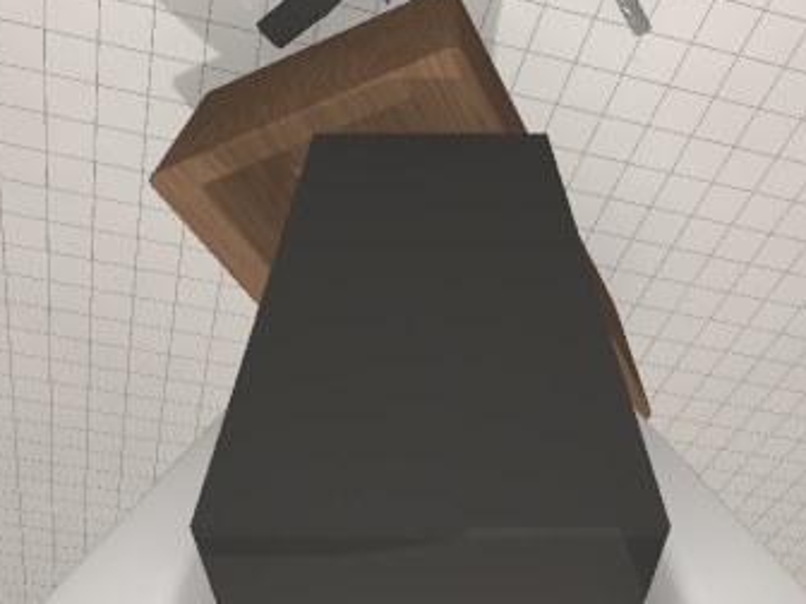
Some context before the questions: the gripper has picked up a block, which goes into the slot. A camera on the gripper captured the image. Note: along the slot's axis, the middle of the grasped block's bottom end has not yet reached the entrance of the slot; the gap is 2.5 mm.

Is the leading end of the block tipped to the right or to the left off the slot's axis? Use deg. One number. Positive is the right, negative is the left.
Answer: 0.0
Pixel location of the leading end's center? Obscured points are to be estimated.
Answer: (430, 218)
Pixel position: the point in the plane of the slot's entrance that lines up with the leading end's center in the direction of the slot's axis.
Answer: (430, 210)
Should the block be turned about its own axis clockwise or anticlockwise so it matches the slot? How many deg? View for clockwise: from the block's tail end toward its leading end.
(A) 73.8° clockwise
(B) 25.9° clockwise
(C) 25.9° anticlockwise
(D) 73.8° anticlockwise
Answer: C
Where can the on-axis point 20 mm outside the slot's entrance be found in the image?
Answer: (353, 300)
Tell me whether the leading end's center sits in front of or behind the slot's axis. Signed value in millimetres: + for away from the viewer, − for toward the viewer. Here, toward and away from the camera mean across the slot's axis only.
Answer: -6.4
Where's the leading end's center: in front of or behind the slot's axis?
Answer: in front
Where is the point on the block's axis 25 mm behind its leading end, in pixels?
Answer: (430, 317)
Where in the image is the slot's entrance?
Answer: (363, 227)
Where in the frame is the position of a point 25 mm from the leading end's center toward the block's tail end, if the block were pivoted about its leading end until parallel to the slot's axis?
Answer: (430, 317)
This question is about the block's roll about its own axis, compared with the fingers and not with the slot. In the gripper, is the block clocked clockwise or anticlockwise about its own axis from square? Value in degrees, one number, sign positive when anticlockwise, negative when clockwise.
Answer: 0.0
